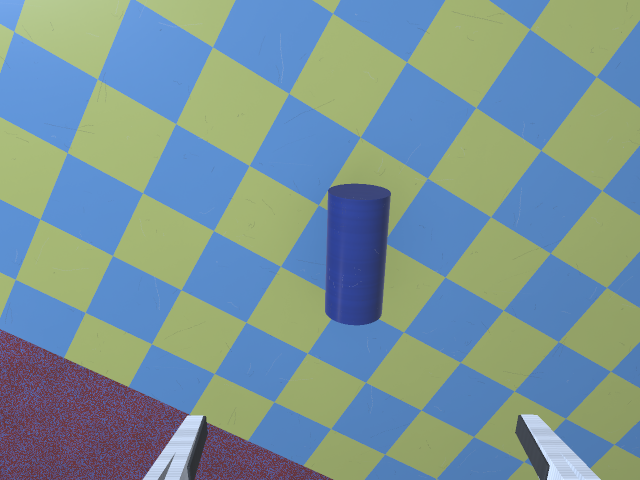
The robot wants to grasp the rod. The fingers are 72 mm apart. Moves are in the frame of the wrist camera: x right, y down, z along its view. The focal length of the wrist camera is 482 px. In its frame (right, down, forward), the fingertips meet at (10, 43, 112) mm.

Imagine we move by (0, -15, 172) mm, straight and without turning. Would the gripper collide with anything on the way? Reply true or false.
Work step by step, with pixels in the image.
Path of the gripper's tip: (361, 424) to (336, 287)
Height above the table: 174 mm to 8 mm
Nothing is in the way.
Answer: false
